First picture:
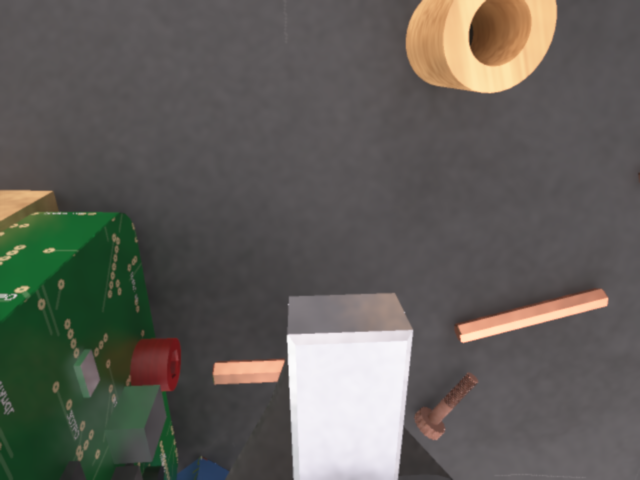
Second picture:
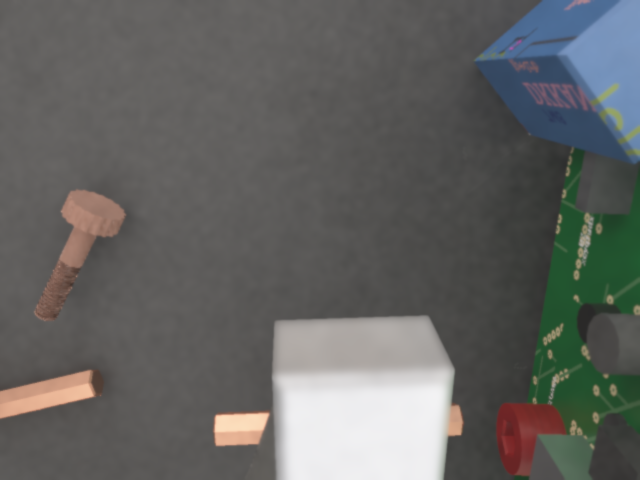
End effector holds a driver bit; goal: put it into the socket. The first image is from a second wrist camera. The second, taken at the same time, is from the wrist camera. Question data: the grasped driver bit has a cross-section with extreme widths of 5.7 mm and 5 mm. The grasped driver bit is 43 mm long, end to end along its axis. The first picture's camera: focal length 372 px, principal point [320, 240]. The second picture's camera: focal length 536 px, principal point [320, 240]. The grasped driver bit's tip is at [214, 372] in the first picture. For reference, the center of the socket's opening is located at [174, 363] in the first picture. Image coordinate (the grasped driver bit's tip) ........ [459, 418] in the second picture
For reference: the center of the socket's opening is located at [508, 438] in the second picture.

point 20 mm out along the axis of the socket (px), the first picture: [258, 360]
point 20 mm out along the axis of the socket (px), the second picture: [397, 436]

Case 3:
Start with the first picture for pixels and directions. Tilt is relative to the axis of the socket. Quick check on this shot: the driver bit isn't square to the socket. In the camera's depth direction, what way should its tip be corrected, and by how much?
Toward the camera, 3°

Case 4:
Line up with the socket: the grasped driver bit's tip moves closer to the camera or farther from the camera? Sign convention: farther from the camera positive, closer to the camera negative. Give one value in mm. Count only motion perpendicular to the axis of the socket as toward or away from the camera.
-2.8

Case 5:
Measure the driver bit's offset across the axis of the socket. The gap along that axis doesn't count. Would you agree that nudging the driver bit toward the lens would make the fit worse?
No
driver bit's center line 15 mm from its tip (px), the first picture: [275, 370]
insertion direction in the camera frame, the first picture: [-0.99, 0.00, -0.10]

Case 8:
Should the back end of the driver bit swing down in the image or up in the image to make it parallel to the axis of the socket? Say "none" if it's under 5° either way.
none
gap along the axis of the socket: 9.1 mm

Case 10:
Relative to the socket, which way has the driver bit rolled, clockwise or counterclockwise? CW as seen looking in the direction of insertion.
clockwise
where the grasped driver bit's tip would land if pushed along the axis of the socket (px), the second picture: [510, 419]
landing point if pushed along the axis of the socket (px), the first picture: [176, 374]
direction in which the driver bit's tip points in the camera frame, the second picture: [1.00, -0.02, 0.05]
